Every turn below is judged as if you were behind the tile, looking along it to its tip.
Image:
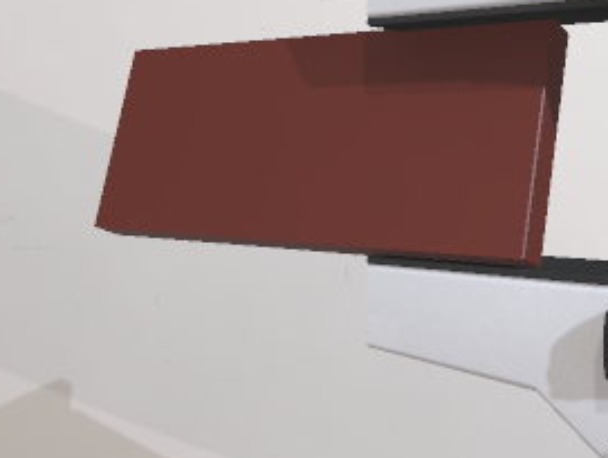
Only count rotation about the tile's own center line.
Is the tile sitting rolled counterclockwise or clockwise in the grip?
Clockwise
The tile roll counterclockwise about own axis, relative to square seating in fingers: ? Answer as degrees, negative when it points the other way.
-18
